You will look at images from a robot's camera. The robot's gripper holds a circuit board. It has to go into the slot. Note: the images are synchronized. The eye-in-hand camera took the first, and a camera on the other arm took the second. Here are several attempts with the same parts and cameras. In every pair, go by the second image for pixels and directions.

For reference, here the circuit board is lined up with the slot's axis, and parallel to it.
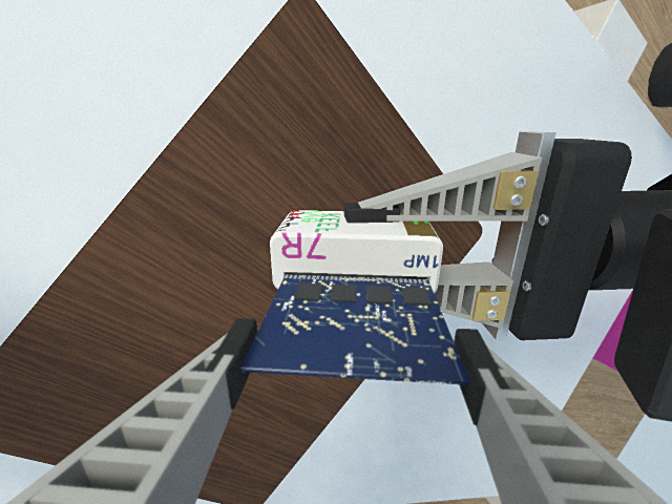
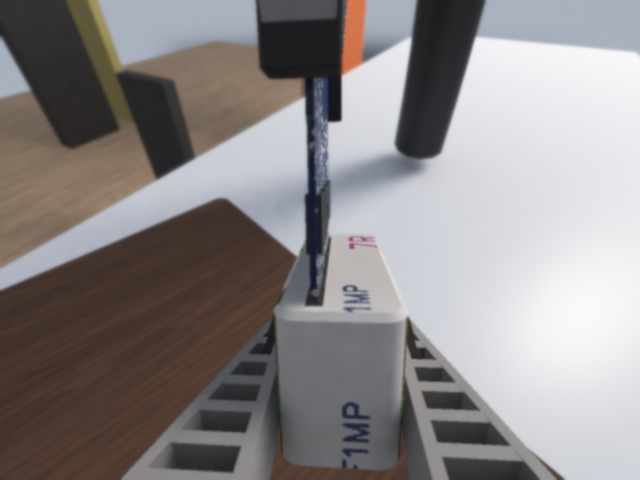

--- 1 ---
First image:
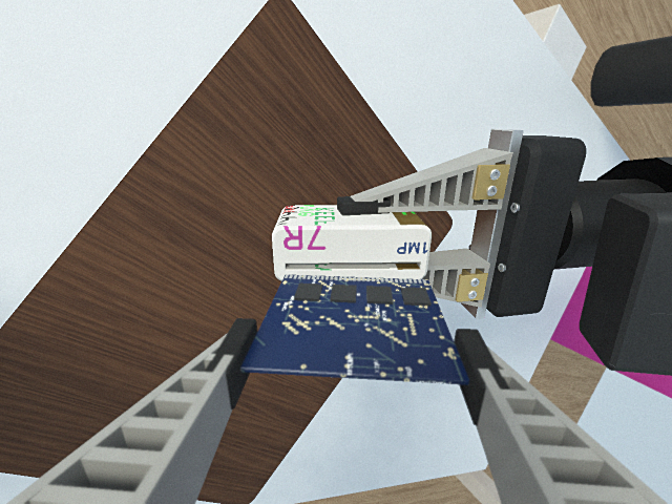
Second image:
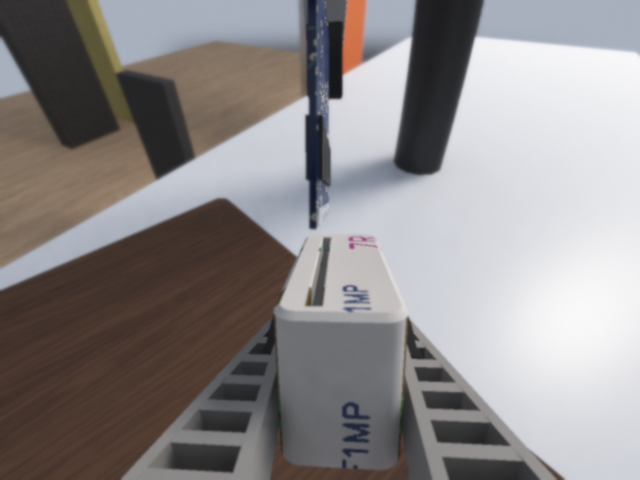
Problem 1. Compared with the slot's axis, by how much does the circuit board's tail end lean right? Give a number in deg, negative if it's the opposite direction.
1
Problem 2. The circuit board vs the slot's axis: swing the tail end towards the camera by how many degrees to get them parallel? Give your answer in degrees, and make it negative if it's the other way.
6
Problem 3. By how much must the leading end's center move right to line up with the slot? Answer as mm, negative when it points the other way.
-0.1
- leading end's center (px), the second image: [322, 218]
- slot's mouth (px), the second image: [322, 260]
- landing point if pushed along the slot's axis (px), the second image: [322, 260]

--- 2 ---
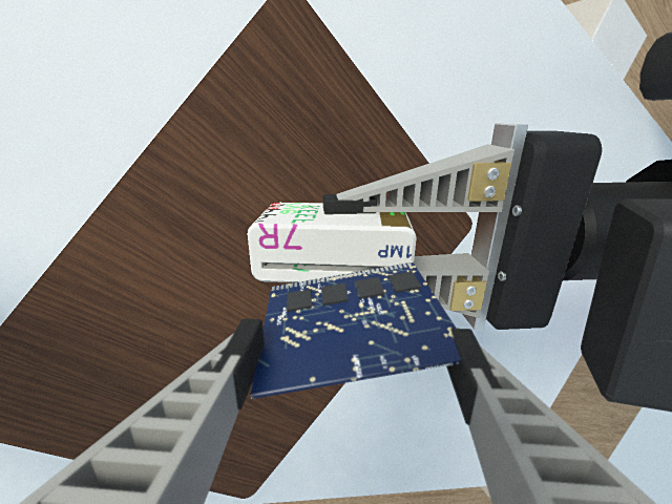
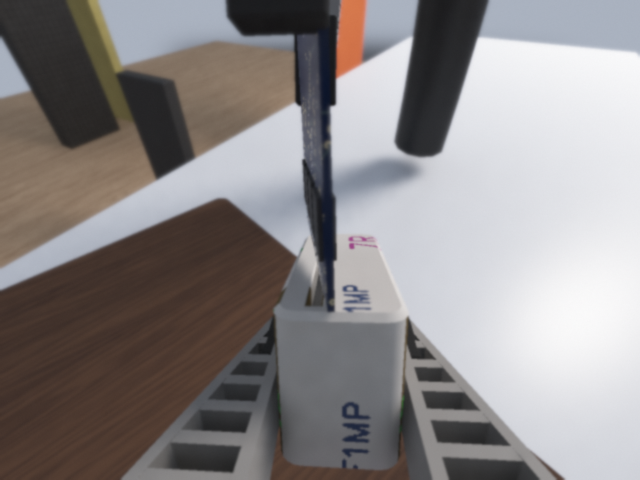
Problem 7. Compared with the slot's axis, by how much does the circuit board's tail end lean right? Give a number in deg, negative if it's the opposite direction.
-1
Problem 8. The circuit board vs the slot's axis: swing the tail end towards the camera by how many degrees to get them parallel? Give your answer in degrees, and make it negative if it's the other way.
-8
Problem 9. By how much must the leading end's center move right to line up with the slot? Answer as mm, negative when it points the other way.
1.6
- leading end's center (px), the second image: [316, 250]
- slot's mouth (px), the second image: [322, 260]
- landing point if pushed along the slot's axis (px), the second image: [317, 265]

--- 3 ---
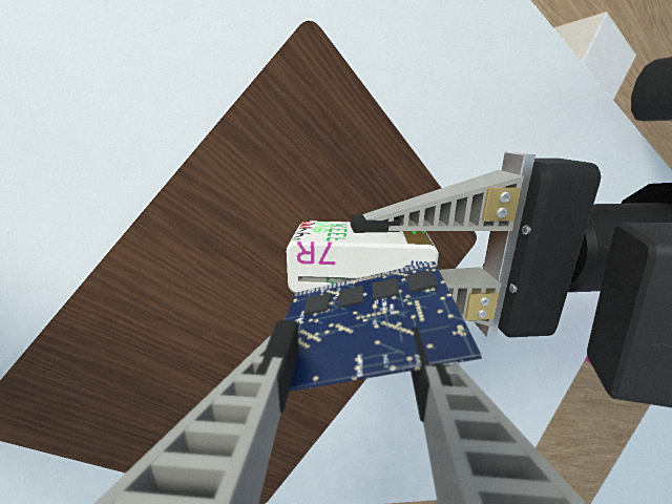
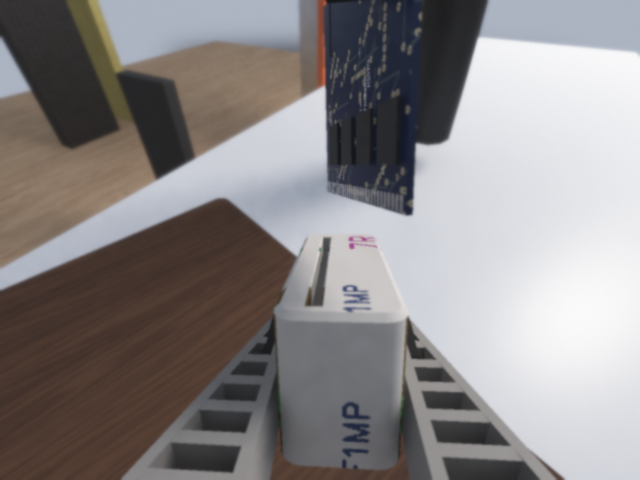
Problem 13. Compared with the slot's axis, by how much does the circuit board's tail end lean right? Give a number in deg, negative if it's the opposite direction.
-1
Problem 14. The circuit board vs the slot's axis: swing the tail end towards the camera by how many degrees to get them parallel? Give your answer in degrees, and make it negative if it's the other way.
0
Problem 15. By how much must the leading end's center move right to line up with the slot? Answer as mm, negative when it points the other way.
-10.3
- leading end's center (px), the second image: [356, 200]
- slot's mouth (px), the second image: [322, 260]
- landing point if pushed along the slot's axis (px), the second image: [355, 260]

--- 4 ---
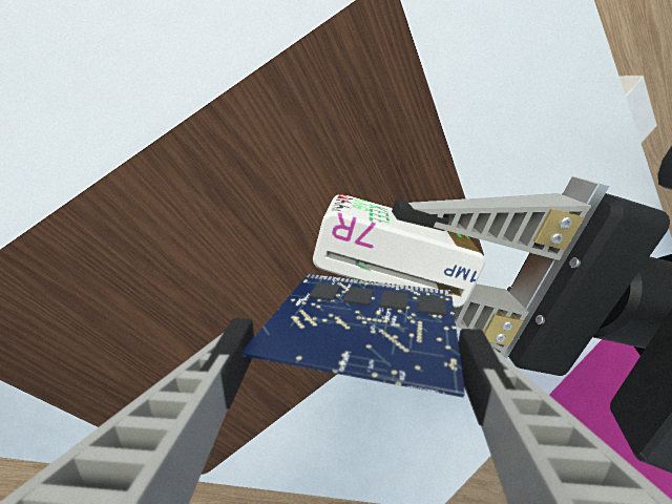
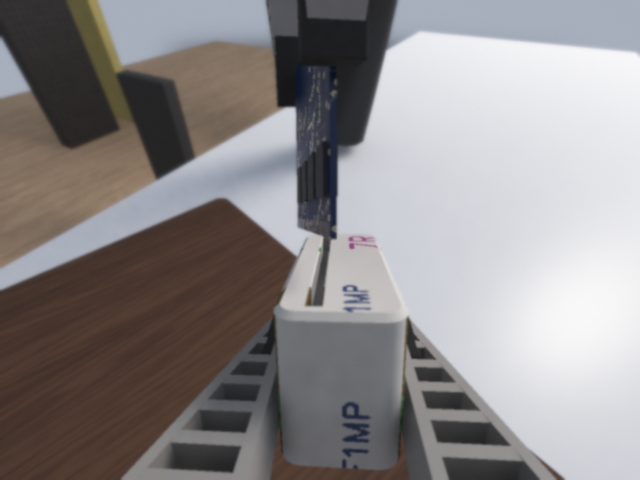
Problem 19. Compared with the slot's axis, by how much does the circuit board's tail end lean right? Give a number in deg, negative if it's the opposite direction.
0
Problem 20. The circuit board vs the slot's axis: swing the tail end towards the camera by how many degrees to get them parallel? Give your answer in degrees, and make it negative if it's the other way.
9
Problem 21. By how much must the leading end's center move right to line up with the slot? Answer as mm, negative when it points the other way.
3.2
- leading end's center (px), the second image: [311, 231]
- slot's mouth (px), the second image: [322, 260]
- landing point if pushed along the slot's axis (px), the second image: [312, 253]
